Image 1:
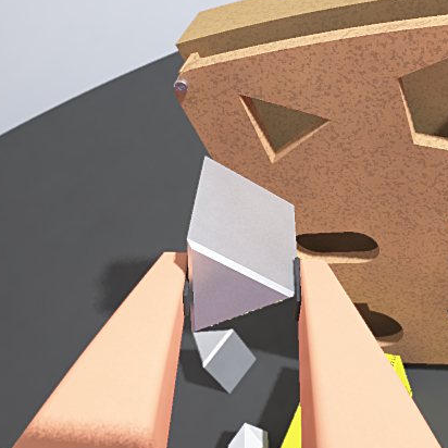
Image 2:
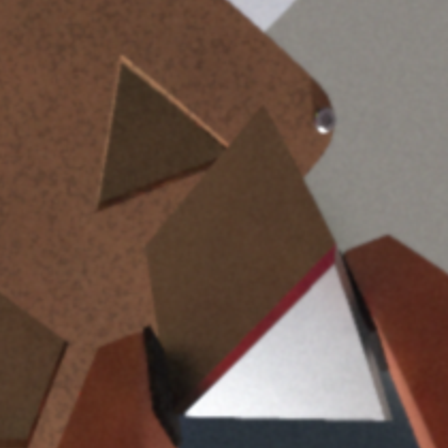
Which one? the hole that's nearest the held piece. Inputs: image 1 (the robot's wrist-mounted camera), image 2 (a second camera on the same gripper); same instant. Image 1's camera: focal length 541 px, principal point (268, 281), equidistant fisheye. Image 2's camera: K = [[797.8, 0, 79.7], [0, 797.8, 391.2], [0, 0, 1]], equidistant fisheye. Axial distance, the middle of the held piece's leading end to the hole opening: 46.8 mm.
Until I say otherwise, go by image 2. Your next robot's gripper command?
Swing the held piece's rear end 4 degrees to the right and 21 degrees toward the top of the picture, pivoting on its leading end. Turn it 23 degrees anticlockwise, as seen from its rear end. Shift the held piece 7.0 mm to the left and 6.2 mm toward the top of the picture. Then slide it straight in.
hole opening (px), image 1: (280, 127)
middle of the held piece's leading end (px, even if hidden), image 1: (235, 200)
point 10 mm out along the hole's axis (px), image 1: (273, 144)
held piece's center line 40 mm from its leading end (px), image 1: (226, 287)
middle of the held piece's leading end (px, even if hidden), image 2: (244, 201)
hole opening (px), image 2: (153, 141)
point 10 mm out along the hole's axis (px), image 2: (162, 144)
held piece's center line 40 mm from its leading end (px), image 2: (299, 359)
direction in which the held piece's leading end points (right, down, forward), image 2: [-0.01, -0.68, 0.73]
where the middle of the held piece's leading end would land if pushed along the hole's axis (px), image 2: (184, 169)
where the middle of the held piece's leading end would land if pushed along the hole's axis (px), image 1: (272, 107)
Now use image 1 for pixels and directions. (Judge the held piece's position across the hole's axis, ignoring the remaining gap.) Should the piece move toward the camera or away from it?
away
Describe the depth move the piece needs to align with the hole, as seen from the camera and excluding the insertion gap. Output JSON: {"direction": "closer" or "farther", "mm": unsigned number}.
{"direction": "farther", "mm": 7.7}
